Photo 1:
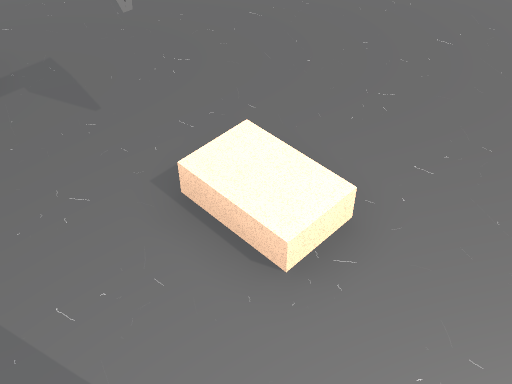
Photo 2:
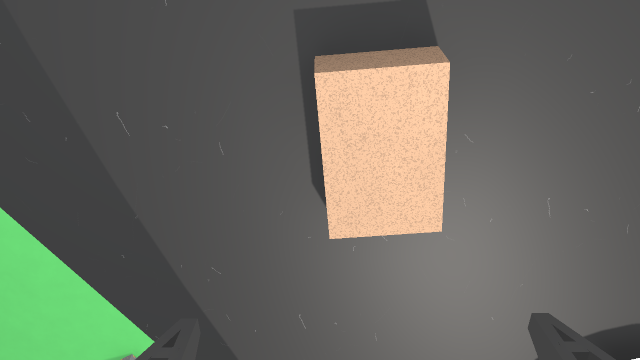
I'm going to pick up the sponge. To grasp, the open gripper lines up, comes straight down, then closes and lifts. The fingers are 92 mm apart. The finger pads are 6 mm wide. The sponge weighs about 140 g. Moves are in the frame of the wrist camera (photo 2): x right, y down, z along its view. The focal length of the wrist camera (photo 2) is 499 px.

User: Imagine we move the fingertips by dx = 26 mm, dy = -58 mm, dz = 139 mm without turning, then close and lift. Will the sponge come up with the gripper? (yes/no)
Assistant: yes

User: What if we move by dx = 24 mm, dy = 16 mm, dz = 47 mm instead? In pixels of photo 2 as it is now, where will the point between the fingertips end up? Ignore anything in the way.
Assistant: [418, 330]

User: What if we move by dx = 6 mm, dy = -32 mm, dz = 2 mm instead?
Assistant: [385, 209]

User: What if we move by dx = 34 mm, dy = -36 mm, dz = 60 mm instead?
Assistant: [435, 190]

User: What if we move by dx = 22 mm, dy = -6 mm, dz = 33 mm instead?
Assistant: [419, 277]
